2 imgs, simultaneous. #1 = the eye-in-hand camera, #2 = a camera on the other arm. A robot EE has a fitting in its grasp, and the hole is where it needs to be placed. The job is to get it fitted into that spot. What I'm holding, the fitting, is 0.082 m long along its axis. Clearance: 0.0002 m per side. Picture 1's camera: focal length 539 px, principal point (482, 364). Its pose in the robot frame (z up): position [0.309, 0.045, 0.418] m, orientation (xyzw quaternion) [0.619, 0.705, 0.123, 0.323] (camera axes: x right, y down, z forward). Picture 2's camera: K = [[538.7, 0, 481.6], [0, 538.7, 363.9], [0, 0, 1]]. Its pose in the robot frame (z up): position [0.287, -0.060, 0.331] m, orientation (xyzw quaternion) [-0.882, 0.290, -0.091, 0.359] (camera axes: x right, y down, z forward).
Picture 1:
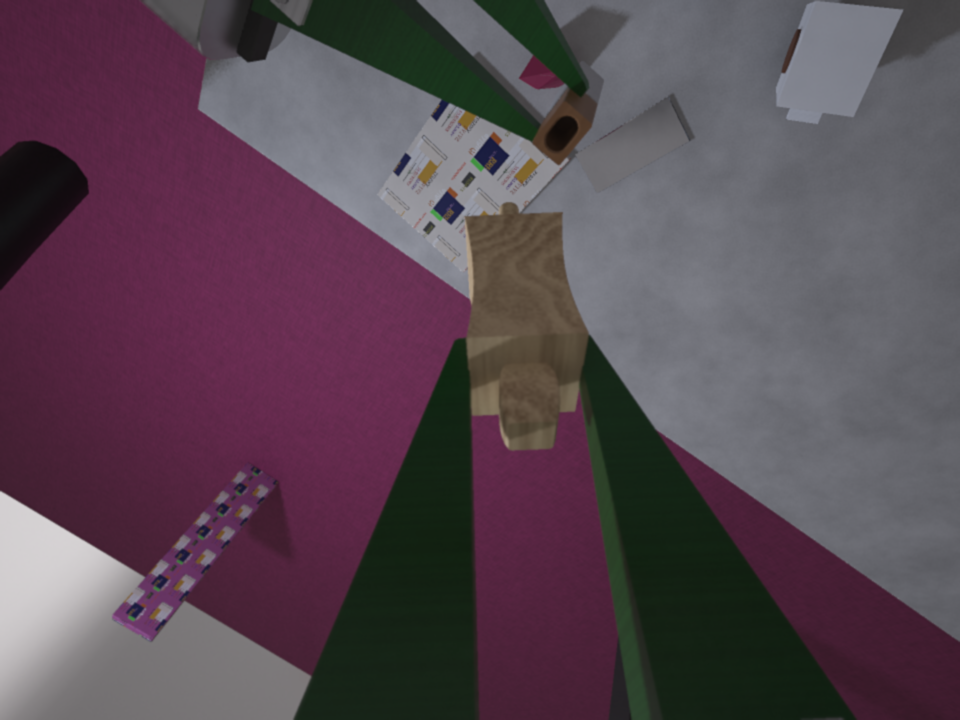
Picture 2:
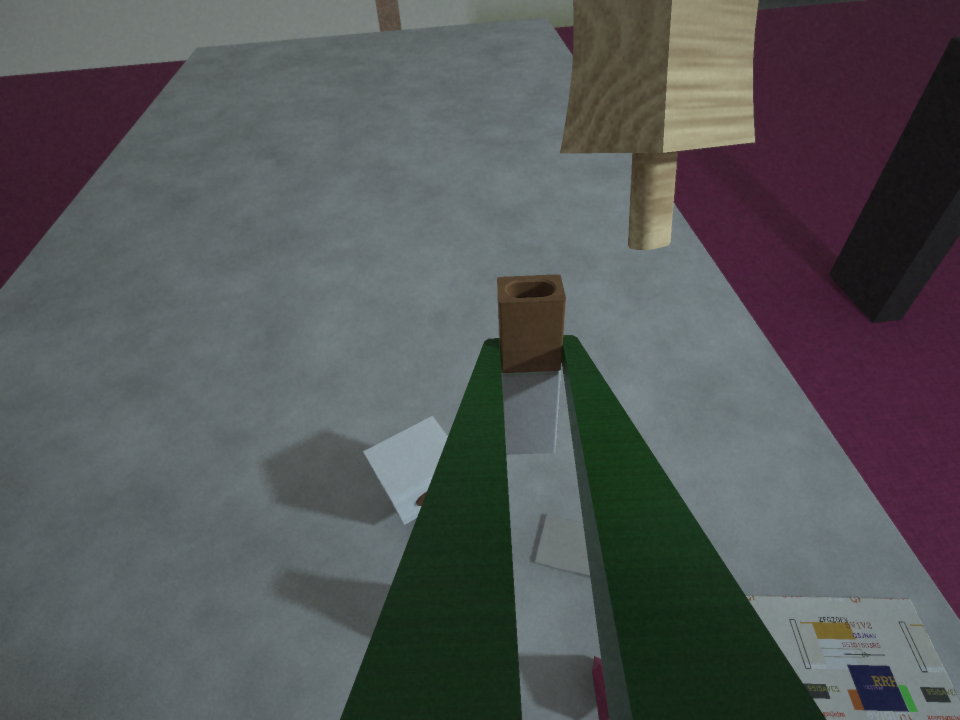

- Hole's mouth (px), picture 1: (561, 134)
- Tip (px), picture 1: (508, 216)

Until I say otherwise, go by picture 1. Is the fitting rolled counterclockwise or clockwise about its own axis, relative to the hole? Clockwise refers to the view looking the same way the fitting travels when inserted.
Counterclockwise

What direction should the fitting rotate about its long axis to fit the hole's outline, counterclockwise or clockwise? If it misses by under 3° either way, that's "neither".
Clockwise
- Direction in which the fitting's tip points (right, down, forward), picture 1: [-0.03, -0.76, 0.64]
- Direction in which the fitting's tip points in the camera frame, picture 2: [0.06, 0.92, 0.40]
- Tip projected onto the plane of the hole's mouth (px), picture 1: (513, 205)

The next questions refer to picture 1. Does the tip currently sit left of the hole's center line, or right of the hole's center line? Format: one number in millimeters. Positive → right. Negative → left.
-5.0
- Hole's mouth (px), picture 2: (530, 288)

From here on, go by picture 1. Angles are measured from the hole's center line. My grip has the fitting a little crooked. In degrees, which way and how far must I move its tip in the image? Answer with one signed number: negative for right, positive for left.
-17°
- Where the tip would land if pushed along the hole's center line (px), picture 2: (643, 277)
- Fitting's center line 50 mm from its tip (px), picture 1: (520, 330)

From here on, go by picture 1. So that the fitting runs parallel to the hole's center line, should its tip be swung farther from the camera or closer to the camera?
Farther
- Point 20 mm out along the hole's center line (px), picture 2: (531, 207)
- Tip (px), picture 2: (649, 245)
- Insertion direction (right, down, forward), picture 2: [0.04, 0.75, 0.66]

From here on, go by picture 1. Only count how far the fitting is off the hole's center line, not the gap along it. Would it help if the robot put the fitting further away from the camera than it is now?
No

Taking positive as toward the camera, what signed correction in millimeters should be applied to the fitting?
+26.4 mm

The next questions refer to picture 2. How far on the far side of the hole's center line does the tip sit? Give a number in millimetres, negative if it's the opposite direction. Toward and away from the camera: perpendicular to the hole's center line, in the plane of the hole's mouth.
7.8

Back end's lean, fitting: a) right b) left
b

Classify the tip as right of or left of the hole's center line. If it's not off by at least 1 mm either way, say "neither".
Right

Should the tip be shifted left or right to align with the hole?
Left
